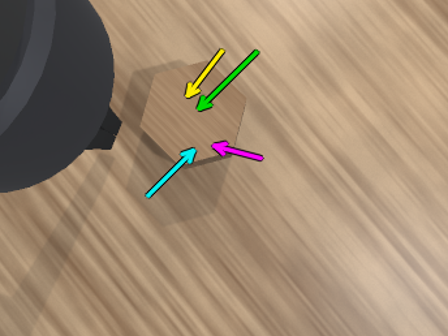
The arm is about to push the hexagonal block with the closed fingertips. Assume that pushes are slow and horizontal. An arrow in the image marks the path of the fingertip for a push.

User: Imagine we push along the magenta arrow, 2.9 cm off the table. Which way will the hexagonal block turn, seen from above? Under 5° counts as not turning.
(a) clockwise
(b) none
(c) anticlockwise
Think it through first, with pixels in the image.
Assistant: The push goes from (261, 158) to (214, 146).
In the image, it goes mostly left.
The center of mass is at (195, 118).
The push's line passes below the center of mass.
Pushing left, below the center of mass, turns it clockwise.
Answer: a
